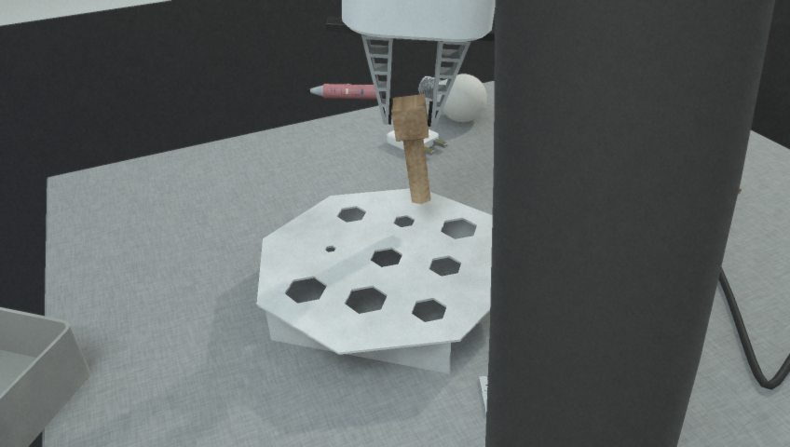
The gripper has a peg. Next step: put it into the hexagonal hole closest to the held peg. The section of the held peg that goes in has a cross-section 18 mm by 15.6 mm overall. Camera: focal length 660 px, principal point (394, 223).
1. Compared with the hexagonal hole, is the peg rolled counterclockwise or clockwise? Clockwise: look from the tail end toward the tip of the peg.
counterclockwise
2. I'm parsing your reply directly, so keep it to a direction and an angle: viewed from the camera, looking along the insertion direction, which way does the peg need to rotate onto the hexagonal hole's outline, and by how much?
clockwise 15°
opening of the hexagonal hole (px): (404, 220)
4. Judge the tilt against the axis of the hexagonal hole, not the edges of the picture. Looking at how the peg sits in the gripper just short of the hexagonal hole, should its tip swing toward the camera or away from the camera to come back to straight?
Its tip should swing 2° away from the camera.
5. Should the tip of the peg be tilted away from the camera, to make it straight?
Yes
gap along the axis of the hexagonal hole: 0.0251 m
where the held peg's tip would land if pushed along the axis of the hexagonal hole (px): (421, 223)
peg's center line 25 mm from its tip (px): (417, 172)
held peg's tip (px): (421, 198)
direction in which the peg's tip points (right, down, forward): [0.14, 0.84, 0.53]
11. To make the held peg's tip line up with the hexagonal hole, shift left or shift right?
left
